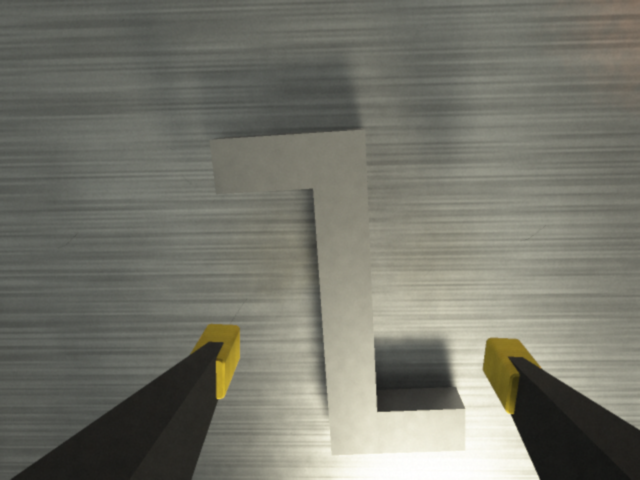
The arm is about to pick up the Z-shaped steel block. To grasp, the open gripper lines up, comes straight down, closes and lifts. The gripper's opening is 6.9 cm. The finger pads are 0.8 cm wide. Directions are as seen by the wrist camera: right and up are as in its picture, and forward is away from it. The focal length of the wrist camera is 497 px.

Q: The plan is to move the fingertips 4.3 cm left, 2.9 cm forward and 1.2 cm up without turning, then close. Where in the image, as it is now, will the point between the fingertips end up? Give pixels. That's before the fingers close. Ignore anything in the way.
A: [227, 295]

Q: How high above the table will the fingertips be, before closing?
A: 0.6 cm

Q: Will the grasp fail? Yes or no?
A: Yes

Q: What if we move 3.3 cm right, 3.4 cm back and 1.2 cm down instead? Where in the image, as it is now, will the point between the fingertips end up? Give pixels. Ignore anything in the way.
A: [527, 439]

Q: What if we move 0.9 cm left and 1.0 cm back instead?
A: [332, 356]

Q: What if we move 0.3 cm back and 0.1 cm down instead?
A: [362, 352]

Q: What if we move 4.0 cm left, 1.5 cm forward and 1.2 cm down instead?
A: [230, 375]

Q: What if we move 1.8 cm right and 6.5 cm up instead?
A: [425, 120]

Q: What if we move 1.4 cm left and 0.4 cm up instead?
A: [313, 334]
